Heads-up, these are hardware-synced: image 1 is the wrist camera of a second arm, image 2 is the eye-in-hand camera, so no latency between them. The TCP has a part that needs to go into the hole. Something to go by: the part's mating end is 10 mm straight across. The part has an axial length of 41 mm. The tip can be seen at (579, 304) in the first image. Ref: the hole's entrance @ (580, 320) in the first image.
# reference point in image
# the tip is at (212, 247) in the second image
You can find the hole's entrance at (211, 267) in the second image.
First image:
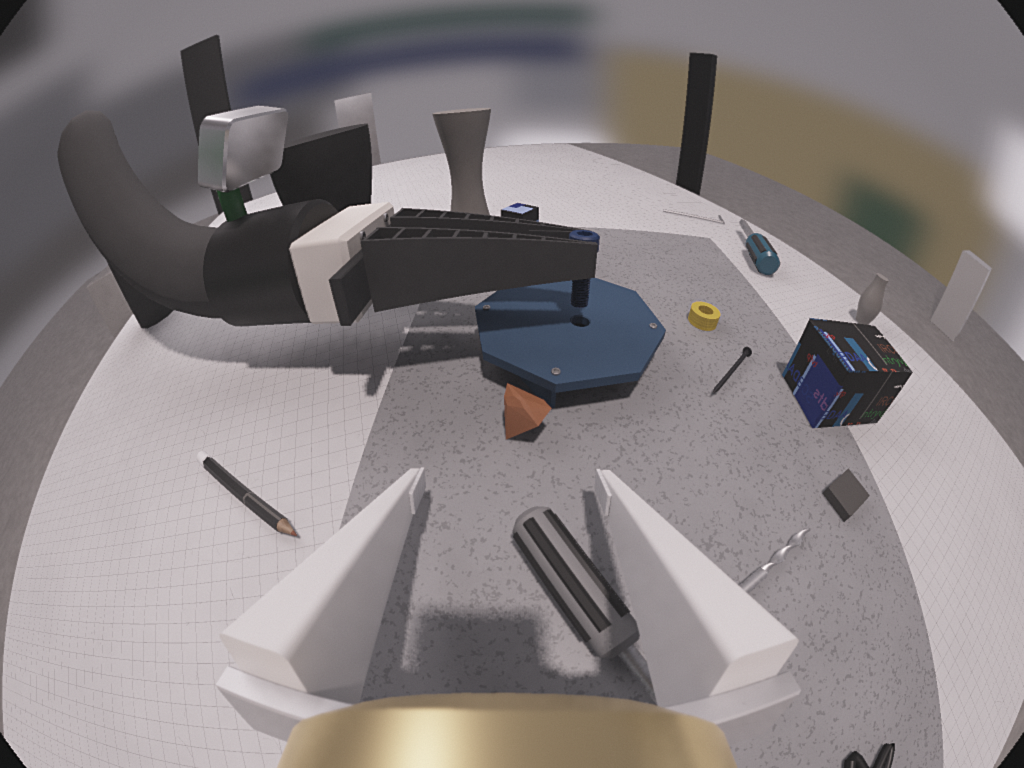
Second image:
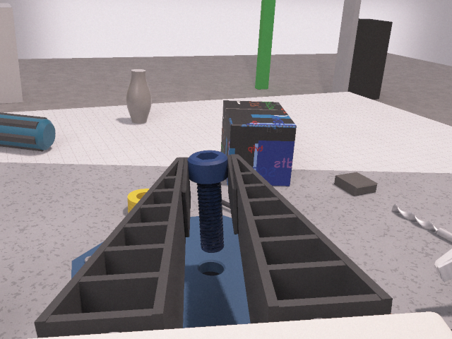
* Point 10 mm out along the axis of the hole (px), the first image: (581, 305)
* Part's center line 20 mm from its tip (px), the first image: (582, 270)
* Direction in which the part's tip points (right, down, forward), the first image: [0.01, 0.78, 0.63]
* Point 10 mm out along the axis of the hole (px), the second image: (212, 247)
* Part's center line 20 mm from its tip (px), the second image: (210, 204)
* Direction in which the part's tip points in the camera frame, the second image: [0.04, 0.93, 0.37]
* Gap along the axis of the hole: 11.0 mm
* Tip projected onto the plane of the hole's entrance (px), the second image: (211, 269)
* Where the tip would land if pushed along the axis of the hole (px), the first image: (577, 320)
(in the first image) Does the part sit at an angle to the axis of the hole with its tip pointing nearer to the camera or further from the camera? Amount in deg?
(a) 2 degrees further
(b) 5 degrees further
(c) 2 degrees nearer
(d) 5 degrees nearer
d
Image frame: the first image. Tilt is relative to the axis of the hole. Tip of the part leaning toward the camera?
Yes
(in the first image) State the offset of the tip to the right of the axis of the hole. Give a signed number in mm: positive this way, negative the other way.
-1.5
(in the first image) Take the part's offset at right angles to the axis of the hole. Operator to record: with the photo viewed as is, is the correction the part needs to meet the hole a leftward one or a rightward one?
Rightward
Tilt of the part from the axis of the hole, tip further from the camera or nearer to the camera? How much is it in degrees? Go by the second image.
0 degrees
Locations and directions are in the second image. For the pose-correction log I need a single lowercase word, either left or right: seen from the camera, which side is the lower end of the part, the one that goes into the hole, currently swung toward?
right
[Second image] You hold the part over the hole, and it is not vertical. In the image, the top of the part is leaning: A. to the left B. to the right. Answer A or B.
A
